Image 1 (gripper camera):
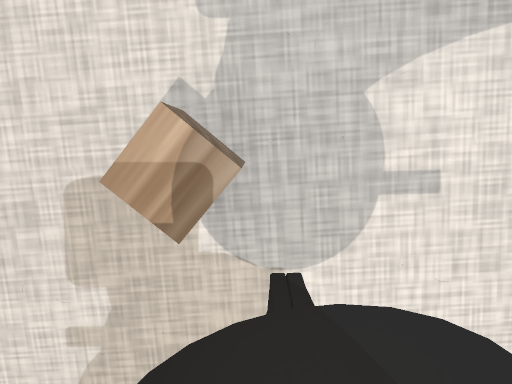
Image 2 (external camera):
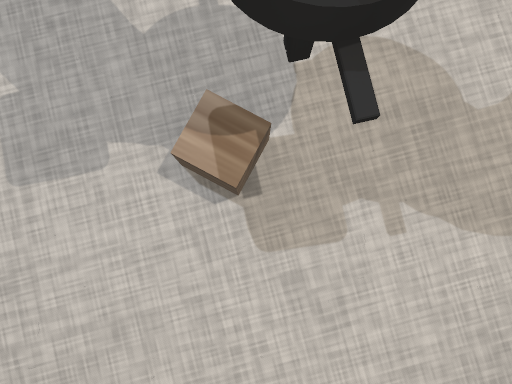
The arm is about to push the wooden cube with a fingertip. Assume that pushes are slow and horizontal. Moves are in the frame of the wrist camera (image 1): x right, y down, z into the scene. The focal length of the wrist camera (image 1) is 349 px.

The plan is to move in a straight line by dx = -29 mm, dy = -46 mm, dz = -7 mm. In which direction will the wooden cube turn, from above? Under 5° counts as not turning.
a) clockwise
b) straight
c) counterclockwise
c

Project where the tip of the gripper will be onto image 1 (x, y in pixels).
(216, 177)

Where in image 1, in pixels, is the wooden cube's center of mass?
(181, 170)

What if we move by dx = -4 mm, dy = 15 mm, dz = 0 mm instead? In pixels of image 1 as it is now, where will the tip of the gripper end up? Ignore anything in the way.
(275, 321)

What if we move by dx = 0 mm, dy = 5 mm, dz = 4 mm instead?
(285, 294)
